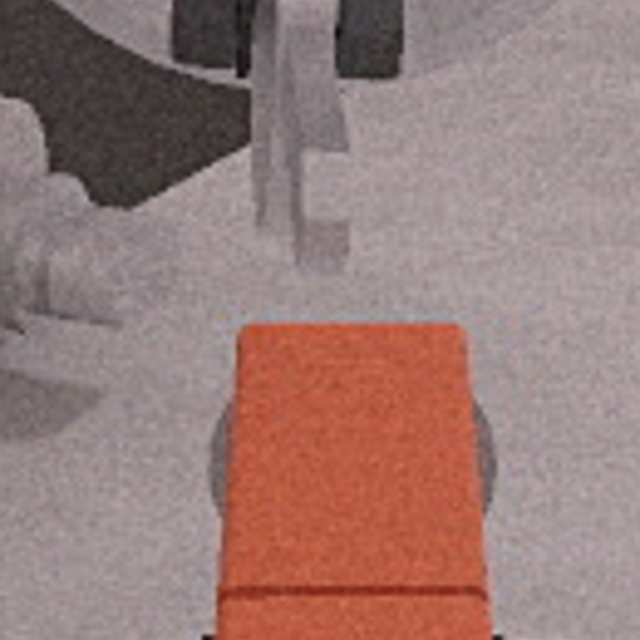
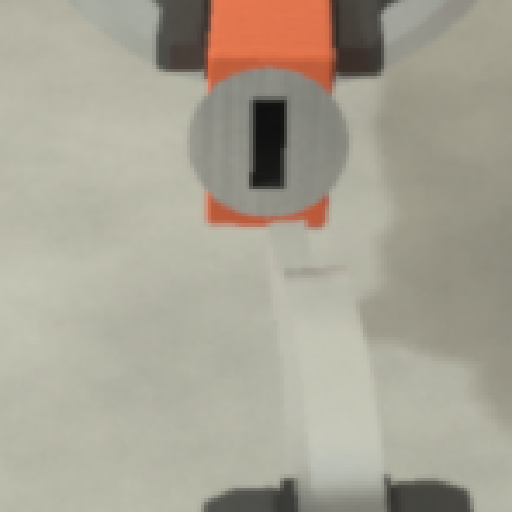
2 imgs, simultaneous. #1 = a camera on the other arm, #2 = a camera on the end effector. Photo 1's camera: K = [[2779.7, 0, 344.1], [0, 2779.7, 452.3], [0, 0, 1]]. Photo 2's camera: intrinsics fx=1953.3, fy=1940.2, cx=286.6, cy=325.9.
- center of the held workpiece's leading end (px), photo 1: [325, 238]
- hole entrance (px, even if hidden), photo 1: [352, 469]
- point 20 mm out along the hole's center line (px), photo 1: [351, 299]
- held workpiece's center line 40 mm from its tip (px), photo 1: [290, 6]
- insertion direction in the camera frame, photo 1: [0.00, 0.47, -0.88]
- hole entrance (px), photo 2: [268, 143]
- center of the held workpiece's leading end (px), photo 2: [286, 254]
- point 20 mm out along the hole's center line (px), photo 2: [267, 238]
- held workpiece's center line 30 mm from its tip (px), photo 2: [321, 455]
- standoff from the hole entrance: 25.6 mm
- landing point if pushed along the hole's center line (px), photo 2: [285, 131]
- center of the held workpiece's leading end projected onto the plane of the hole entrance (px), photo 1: [322, 447]
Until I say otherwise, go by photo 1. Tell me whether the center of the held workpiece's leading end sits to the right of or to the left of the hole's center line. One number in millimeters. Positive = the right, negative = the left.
-1.5
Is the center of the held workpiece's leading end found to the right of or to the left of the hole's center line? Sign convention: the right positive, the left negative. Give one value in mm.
-1.5
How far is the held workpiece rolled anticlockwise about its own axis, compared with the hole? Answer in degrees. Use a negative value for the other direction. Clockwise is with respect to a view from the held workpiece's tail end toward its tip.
+4.2
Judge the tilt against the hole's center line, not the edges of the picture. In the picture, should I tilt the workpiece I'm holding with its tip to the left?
Yes
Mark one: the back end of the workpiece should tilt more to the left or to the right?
right
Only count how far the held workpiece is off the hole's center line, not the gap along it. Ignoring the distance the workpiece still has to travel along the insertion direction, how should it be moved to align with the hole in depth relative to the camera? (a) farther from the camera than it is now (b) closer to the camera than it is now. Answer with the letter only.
a
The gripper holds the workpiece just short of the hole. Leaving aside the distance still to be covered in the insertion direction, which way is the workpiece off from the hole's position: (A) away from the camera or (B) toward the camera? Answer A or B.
B
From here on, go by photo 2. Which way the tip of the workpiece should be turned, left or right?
It should be turned to the right.
